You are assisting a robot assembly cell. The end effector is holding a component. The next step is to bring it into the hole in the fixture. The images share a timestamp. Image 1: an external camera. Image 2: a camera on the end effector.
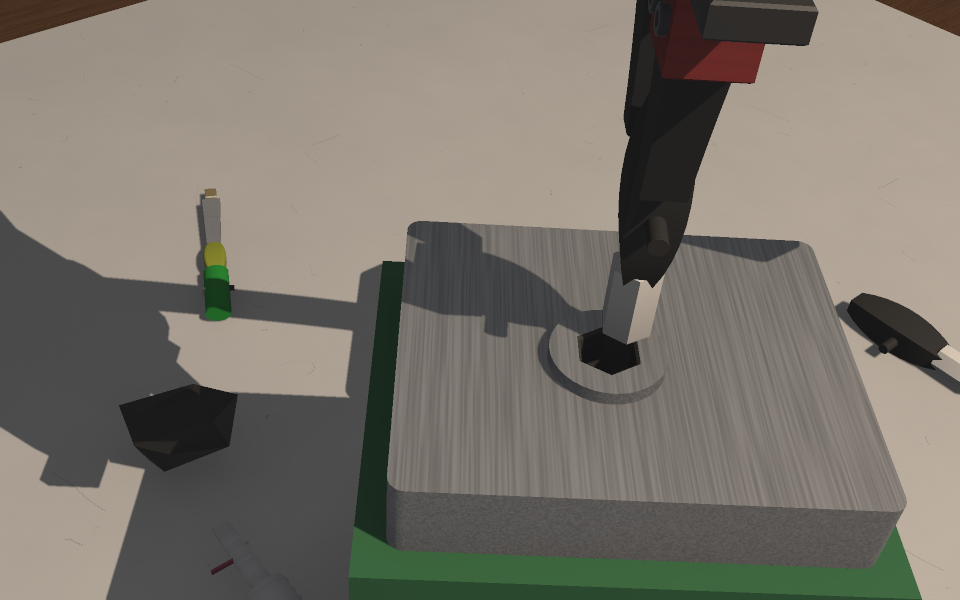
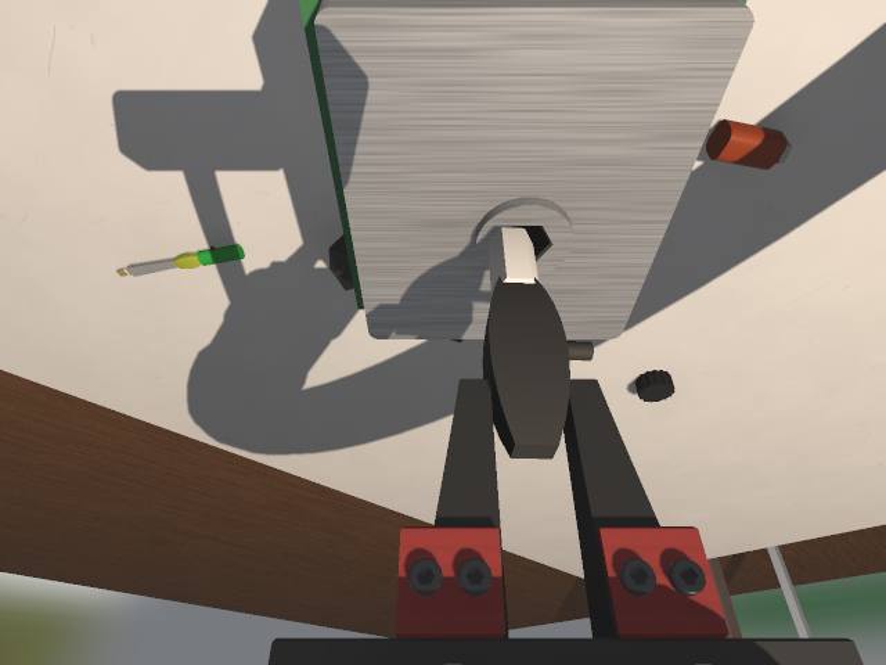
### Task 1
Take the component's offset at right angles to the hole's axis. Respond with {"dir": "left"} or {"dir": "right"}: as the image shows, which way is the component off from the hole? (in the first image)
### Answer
{"dir": "right"}

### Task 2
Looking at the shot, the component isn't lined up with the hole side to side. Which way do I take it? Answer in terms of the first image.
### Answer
Left

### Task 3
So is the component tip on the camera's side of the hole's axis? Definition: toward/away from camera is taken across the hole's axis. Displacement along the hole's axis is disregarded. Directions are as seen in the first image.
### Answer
No

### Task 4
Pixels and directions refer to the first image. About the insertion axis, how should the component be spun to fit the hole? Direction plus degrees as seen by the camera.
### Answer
CCW 3.1°

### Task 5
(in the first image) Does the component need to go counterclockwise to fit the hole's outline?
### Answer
Yes
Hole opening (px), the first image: [608, 350]
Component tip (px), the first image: [625, 326]
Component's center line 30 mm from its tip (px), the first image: [647, 224]
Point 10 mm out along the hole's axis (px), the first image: [615, 318]
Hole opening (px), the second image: [524, 244]
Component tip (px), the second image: [510, 242]
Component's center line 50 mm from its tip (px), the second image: [528, 399]
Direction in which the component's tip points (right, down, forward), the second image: [0.00, -0.78, 0.62]
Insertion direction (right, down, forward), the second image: [0.00, -0.78, 0.62]
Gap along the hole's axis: 3.2 mm
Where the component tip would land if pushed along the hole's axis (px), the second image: [509, 234]
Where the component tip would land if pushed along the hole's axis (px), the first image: [622, 336]
